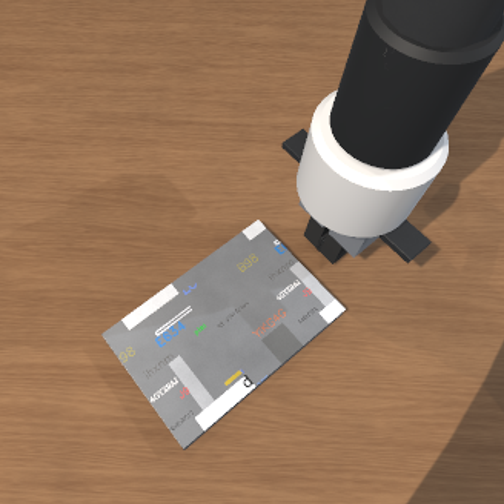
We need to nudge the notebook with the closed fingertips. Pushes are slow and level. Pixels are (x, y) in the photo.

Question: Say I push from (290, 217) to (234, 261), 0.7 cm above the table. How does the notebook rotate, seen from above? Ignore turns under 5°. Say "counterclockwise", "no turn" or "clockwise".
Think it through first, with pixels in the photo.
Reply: In the photo, it goes mostly left.
The center of mass is at (224, 324).
The push's line passes above the center of mass.
Pushing left, above the center of mass, turns it counterclockwise.
Answer: counterclockwise
